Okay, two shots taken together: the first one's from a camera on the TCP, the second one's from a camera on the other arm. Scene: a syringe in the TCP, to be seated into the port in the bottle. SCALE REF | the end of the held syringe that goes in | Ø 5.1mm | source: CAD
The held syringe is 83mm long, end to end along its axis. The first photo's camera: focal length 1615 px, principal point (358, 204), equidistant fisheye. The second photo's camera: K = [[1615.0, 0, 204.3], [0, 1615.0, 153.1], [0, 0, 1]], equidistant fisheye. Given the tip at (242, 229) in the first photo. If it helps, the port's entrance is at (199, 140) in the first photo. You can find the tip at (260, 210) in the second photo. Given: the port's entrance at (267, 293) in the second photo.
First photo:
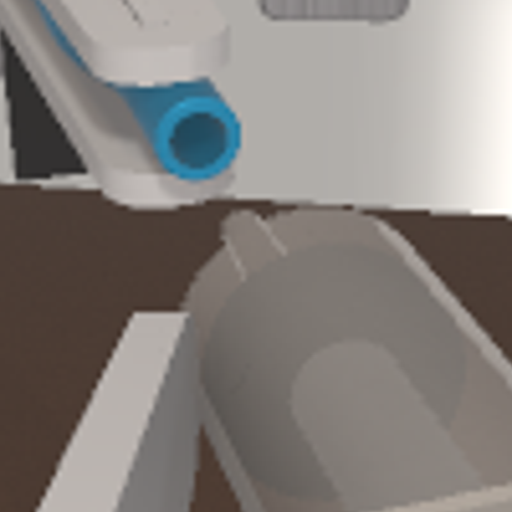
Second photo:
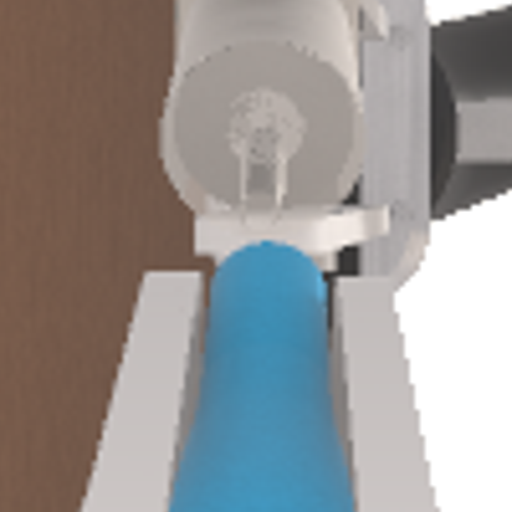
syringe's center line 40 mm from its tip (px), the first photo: (374, 436)
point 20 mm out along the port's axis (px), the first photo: (245, 210)
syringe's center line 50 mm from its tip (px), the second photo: (265, 72)
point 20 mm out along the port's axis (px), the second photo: (269, 210)
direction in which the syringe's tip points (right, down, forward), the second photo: [-0.05, 0.32, -0.95]
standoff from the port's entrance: 22.3 mm
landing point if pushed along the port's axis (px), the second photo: (256, 303)
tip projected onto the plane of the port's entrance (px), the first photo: (191, 149)
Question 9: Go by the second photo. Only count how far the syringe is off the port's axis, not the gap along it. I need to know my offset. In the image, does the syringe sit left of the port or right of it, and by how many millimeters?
Left of it, 0.9 mm
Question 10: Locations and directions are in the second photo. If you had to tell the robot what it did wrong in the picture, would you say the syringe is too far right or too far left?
I'd say it's too far left.
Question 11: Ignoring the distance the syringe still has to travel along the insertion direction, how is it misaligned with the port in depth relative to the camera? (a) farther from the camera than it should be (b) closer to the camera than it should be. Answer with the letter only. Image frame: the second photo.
a
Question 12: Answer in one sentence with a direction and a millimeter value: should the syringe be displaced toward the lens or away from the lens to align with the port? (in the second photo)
It should be displaced 1.0 mm toward the lens.
